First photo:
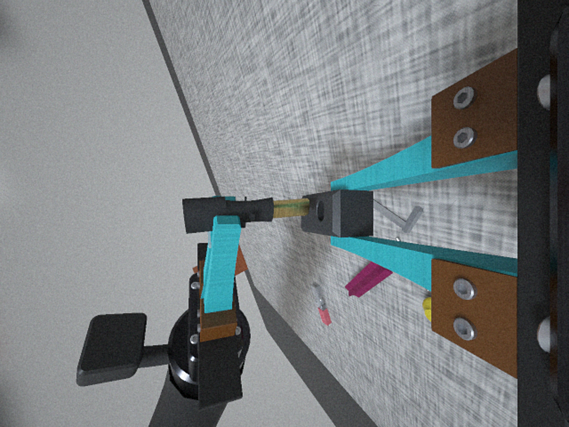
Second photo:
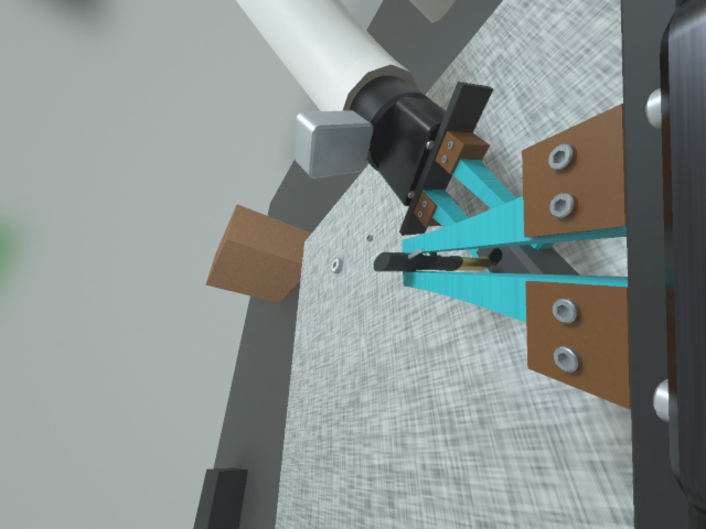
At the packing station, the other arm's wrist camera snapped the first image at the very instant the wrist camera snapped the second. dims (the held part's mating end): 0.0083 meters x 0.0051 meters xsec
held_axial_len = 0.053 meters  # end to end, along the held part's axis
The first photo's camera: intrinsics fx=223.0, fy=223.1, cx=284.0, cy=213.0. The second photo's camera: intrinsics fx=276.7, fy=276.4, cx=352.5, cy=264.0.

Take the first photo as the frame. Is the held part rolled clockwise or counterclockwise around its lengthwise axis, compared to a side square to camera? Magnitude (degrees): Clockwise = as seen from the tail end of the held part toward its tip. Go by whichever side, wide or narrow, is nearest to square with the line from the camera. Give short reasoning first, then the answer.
Across its tip, its midline runs from (305, 214) to (308, 199)
Square to the camera, that would run from (307, 215) to (306, 198)
So it's rolled about 29° clockwise
Final answer: 29° clockwise
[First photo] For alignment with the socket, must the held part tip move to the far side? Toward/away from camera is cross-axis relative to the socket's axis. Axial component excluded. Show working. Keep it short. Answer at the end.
The first photo: tip at (307, 206), socket at (320, 211)
The second photo: tip at (484, 264), socket at (494, 257)
Let g be the gap along the axis, d the offset away from the first photo's camera, and s the offset downward in the first photo
s ≈ -1.9 mm
In the first photo it looks 6.1 mm out along the axis: 0.86 g + 0.51 d + 0.01 s = 6.1
In the second photo it looks 4.1 mm out along the axis: 0.73 g - 0.46 d - 0.5 s = 4.1
Solving: g = 5.8 mm, d = 2.3 mm
Final answer: no
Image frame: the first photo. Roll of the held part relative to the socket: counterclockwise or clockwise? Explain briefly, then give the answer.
Across its tip, its midline runs from (305, 214) to (308, 199)
Matched to the socket, that would run from (307, 215) to (306, 198)
So it's rolled about 28° clockwise
Final answer: clockwise
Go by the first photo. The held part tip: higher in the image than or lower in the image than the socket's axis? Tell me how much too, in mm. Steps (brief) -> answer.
Tip at (307, 206), socket at (320, 211)
Gap along the axis ≈ 5.7 mm
Pushed straight in, it lands at (317, 206)
Its miss has a component of 4.1 px toward the top of the picture
Scale that way ≈ 2.11 px/mm
Offset = 4.1 / 2.11 = 1.9 mm
Final answer: 1.9 mm higher
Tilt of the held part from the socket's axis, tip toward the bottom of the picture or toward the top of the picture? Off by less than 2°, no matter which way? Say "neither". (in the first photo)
up
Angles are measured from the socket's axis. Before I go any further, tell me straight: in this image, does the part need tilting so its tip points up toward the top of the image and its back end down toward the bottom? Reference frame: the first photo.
No
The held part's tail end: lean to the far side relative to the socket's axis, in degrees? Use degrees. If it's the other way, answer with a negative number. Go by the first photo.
1
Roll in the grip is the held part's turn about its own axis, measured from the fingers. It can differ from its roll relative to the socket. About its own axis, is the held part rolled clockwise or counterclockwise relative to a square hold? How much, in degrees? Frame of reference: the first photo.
15° counterclockwise
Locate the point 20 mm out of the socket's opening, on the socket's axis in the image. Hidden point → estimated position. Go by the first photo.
(280, 210)
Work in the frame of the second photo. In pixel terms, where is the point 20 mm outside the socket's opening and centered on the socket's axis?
(457, 258)
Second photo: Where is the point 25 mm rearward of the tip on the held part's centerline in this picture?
(439, 263)
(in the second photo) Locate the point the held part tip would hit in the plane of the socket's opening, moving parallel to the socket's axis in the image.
(494, 263)
